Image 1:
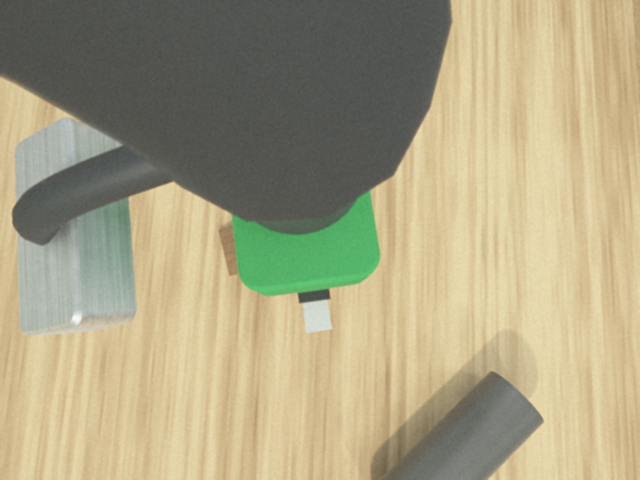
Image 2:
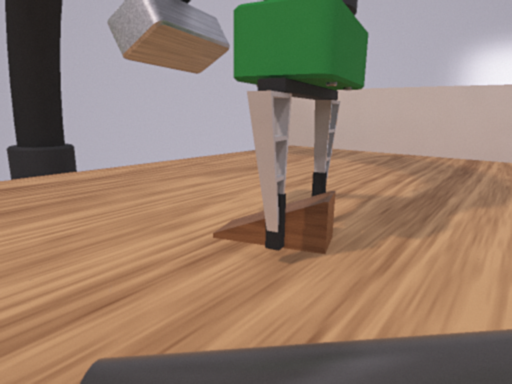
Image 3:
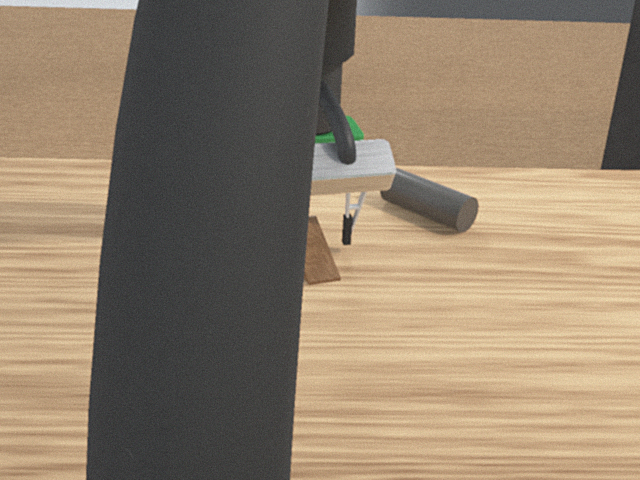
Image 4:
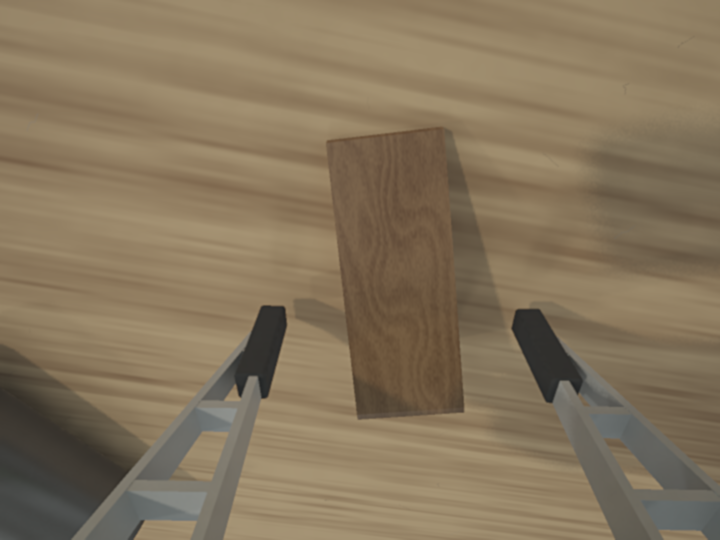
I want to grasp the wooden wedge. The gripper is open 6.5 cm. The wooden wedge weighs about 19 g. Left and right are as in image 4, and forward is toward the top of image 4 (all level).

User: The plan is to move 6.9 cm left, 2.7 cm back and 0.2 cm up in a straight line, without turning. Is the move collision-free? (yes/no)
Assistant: no
